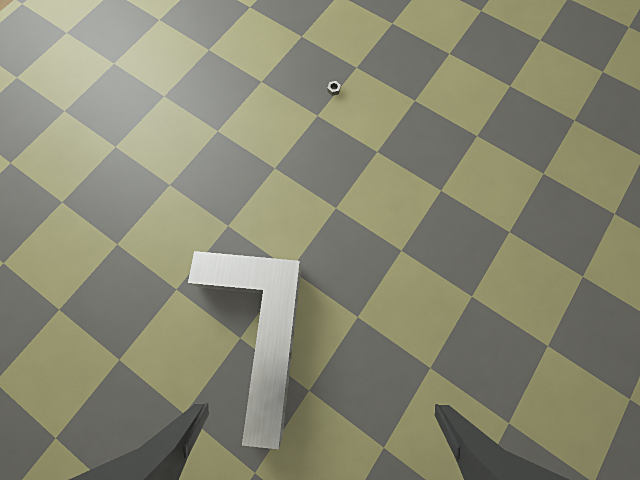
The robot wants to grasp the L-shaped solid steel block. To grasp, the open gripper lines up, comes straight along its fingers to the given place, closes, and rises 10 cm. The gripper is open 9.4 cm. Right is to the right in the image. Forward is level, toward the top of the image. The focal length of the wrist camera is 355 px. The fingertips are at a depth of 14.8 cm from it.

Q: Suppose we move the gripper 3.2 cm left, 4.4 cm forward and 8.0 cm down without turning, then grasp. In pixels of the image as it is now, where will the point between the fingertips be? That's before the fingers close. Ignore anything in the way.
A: (273, 315)

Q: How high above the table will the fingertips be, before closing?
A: 0.7 cm

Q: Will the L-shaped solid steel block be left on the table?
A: No.
